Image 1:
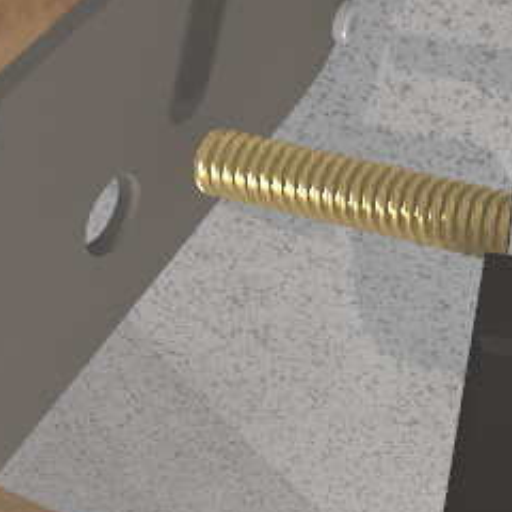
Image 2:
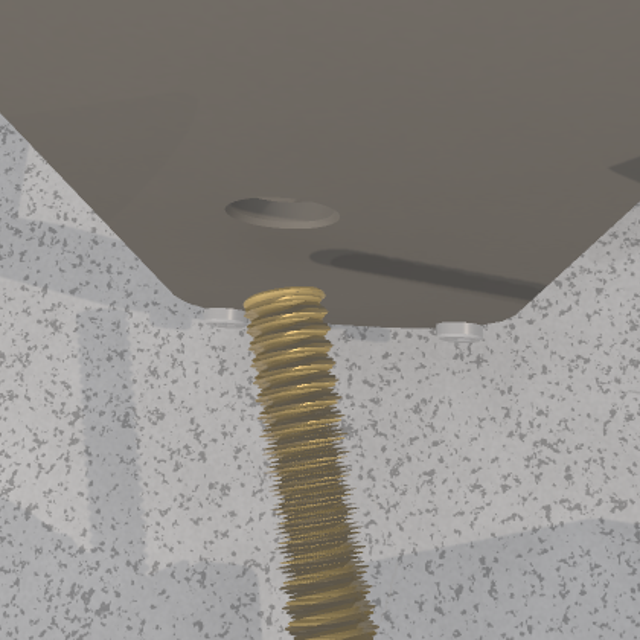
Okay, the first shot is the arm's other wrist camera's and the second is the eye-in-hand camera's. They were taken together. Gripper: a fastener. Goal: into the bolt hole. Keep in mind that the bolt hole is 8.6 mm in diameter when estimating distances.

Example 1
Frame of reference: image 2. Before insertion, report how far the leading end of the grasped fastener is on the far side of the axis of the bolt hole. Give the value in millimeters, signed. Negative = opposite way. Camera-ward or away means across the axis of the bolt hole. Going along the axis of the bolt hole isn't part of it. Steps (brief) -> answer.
Image 2: tip at (283, 296), bolt hole at (282, 214)
Image 1: tip at (213, 160), bolt hole at (113, 215)
Let g be the gap along the axis, d the offset away from image 2's camera, and s the offset to the right in image 2
s ≈ 0.6 mm
In image 2 it looks 7.7 mm out along the axis: 0.96 g + 0.26 d = 7.7
In image 1 it looks -9.7 mm across the axis (down is positive): -0.78 d - 0.63 s = -9.7
Solving: g = 4.8 mm, d = 12.0 mm
So: +12.0
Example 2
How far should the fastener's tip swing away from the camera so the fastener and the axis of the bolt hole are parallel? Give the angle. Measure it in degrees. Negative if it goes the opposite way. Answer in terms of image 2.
-2
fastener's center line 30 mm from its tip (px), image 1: (450, 214)
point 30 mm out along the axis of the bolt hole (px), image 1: (367, 310)
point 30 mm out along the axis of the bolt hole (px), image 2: (255, 606)
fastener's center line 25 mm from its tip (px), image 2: (325, 582)
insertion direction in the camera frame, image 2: [0.08, -0.95, 0.29]
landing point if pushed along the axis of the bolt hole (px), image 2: (286, 247)
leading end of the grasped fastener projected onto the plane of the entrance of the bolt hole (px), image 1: (175, 147)
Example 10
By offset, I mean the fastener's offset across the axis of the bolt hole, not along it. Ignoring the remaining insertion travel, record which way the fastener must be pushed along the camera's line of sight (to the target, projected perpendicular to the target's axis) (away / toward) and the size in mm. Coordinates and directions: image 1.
Toward, 7.4 mm
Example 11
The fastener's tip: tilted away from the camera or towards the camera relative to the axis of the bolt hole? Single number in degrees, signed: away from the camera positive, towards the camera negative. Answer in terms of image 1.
+10
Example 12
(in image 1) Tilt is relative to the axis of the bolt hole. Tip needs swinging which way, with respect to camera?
Toward the camera.
